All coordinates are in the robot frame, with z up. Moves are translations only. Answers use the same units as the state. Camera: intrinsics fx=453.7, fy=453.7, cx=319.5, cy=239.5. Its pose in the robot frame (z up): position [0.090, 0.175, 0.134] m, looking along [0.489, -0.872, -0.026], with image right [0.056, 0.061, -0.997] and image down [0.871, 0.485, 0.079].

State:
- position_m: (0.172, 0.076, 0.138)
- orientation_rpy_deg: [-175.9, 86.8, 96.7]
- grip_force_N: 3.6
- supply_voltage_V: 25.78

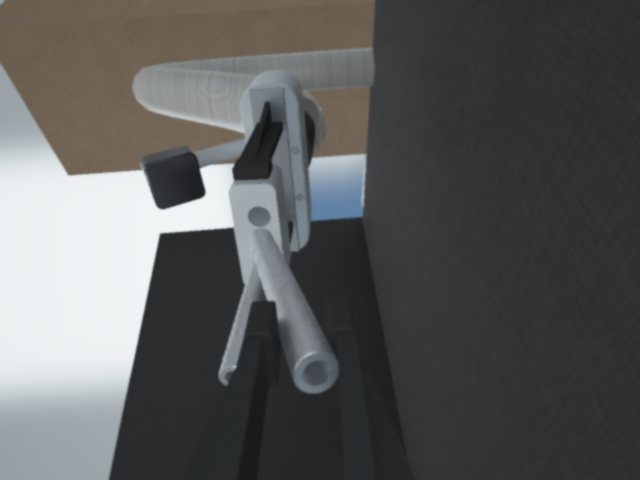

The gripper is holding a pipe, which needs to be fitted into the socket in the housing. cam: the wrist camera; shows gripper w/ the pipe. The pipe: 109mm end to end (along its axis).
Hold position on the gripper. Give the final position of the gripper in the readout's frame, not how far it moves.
(0.172, 0.076, 0.138)
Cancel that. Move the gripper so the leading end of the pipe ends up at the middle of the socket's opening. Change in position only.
(0.000, -0.023, 0.002)
